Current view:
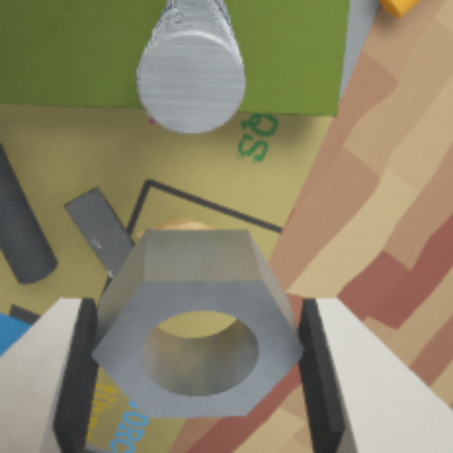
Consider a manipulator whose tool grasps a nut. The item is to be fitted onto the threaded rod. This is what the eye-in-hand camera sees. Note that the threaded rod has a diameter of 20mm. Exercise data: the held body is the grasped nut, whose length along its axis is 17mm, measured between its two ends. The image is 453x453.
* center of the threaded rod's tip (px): x=190, y=85
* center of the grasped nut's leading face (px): x=194, y=299
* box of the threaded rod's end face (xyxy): [140, 34, 242, 132]
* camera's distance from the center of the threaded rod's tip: 9.6 cm
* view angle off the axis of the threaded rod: 16°
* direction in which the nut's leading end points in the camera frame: [-0.06, -0.29, 0.95]
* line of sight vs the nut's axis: 37°
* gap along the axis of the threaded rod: 7.6 mm
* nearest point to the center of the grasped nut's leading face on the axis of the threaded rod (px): x=190, y=98
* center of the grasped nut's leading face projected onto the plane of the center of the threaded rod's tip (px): x=194, y=276
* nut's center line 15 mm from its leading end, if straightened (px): x=193, y=351
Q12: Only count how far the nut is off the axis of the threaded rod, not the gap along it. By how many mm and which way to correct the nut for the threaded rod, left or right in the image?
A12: 1.8 mm left
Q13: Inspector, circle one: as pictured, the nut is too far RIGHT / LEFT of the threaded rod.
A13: Right
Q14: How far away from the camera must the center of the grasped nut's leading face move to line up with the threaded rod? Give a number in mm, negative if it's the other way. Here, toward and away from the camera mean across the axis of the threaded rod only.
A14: -41.0
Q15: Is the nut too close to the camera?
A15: No.
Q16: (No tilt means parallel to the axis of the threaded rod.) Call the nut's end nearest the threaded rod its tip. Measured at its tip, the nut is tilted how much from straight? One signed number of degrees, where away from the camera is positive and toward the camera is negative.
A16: +2°
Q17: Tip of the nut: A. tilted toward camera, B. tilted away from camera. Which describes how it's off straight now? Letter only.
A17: B
